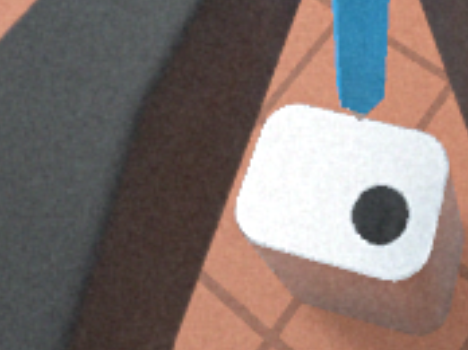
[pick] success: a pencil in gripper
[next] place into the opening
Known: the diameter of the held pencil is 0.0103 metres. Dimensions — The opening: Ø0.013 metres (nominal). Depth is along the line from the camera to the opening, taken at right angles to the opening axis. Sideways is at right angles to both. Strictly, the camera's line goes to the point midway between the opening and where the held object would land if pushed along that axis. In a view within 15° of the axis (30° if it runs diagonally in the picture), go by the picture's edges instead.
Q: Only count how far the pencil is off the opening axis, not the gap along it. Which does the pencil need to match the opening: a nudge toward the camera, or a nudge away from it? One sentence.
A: It needs a nudge toward the camera.

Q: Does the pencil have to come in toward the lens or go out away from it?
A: in

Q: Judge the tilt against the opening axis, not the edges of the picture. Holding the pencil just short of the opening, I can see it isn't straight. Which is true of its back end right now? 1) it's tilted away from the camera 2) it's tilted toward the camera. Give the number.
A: 2

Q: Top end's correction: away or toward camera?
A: away

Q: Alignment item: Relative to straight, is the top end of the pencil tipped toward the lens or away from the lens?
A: The top end is tipped 4.1° toward the lens.

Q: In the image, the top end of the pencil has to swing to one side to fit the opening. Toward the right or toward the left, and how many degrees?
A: Toward the left, 7.7°
